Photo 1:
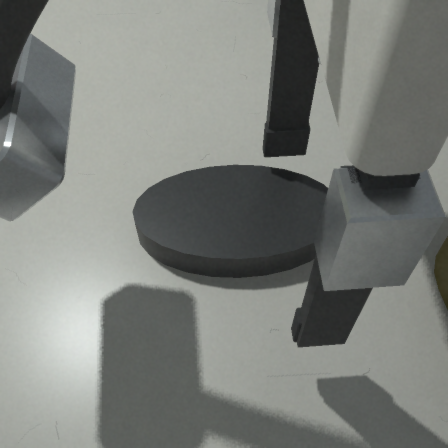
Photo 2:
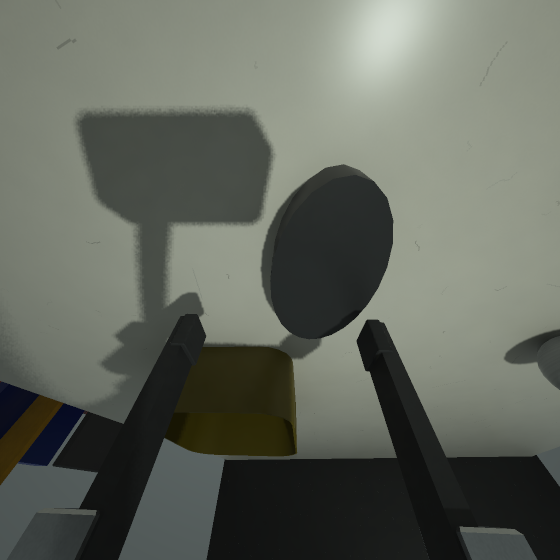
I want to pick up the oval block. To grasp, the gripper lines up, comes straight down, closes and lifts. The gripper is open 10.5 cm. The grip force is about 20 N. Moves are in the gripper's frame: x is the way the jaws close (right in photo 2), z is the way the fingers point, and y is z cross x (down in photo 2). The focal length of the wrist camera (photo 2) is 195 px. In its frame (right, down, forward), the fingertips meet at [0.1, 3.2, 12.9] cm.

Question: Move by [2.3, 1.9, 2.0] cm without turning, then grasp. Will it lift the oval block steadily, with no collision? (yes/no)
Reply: yes
